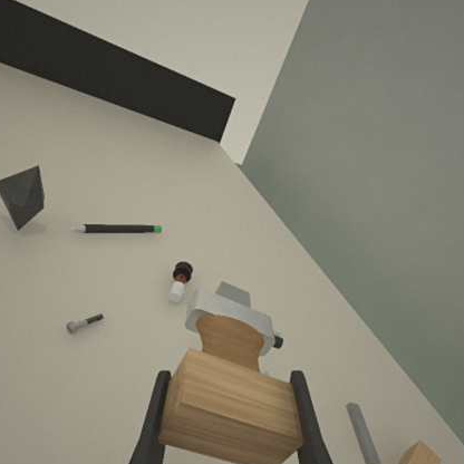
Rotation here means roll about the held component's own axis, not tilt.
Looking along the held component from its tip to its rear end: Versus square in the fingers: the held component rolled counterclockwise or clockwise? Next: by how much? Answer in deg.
27 deg counterclockwise
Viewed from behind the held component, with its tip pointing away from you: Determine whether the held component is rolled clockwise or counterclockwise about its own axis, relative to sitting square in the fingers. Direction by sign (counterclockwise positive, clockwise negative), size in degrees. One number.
-27
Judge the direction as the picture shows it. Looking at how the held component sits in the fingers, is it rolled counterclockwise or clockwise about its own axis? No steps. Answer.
Clockwise
